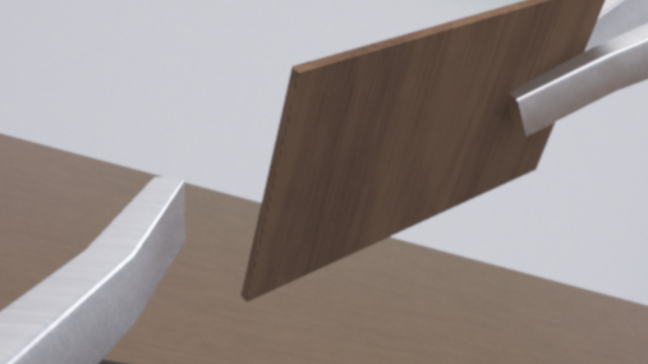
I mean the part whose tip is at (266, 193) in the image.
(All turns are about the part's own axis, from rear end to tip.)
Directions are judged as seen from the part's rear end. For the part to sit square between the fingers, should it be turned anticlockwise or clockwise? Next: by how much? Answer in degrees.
Clockwise, 16 degrees
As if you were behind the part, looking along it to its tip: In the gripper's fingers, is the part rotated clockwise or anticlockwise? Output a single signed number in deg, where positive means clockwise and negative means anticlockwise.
-16
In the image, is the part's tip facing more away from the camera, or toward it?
Toward
